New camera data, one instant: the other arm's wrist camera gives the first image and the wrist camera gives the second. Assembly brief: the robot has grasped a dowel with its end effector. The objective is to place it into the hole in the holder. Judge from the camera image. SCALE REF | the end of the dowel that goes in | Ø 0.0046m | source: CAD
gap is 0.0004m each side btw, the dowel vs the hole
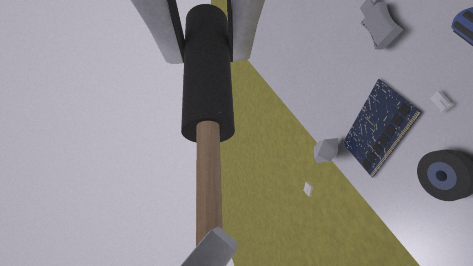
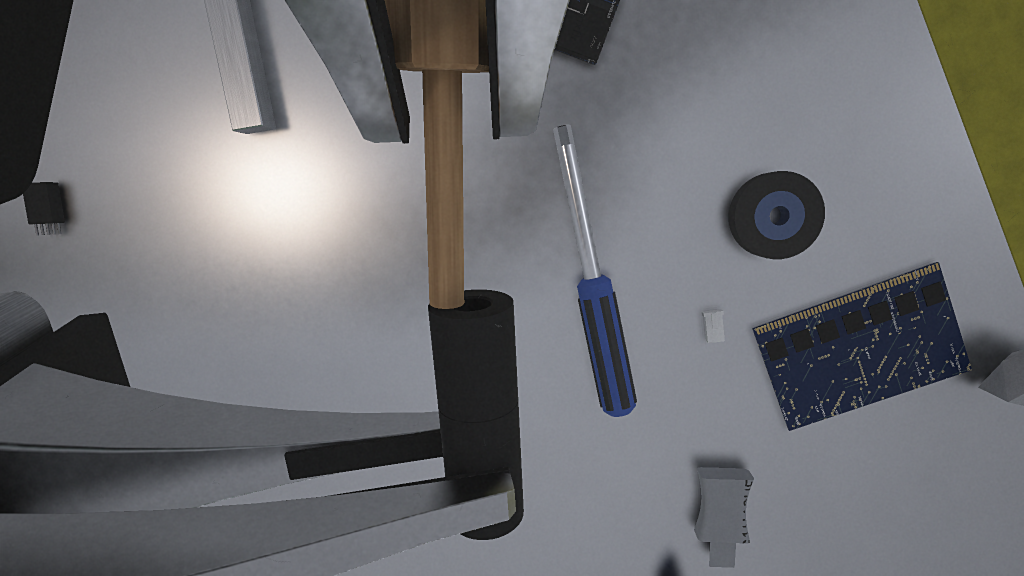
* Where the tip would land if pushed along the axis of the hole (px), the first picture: (208, 124)
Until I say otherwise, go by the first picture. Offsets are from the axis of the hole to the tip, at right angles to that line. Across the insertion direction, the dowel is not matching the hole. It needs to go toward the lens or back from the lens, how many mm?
Back from the lens, 3 mm.
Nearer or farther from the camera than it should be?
nearer
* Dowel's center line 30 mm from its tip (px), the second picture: (441, 56)
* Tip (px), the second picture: (446, 302)
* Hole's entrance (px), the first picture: (208, 132)
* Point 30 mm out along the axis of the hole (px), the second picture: (452, 58)
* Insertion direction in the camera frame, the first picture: [-0.07, -0.88, 0.46]
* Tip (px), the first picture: (208, 125)
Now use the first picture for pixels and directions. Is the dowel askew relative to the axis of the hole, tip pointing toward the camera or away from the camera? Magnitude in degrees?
Toward, 4°
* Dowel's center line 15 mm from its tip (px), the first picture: (209, 201)
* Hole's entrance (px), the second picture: (470, 303)
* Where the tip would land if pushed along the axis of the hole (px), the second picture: (447, 304)
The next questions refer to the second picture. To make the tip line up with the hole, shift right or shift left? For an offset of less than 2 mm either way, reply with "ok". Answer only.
Right
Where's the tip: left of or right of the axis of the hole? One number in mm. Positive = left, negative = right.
3
